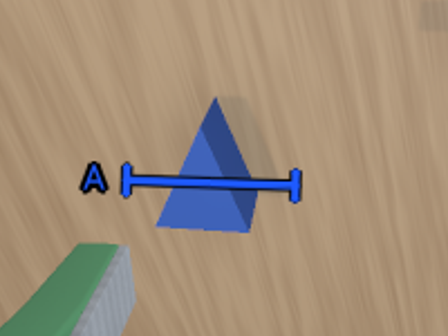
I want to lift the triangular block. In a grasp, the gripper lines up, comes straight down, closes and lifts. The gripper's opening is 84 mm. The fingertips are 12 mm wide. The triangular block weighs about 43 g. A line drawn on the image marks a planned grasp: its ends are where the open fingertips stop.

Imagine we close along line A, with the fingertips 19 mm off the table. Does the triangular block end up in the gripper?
Yes.
